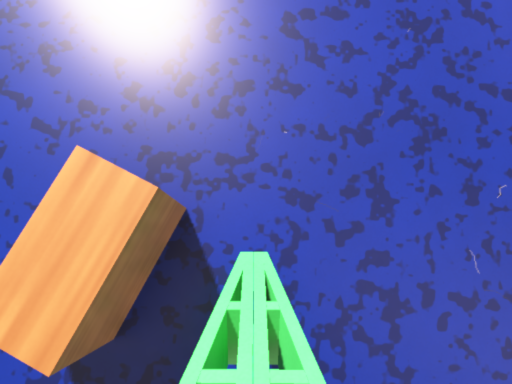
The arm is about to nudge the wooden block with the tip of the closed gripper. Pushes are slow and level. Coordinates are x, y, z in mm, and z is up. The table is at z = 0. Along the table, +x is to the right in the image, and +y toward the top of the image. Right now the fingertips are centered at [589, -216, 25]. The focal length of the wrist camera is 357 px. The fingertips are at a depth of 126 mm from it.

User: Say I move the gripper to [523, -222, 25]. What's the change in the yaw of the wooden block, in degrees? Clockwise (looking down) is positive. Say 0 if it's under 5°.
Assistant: 29

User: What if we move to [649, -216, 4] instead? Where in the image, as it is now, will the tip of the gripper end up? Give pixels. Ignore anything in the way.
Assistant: [400, 270]

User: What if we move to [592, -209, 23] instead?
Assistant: [261, 253]

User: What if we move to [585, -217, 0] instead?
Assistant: [245, 274]
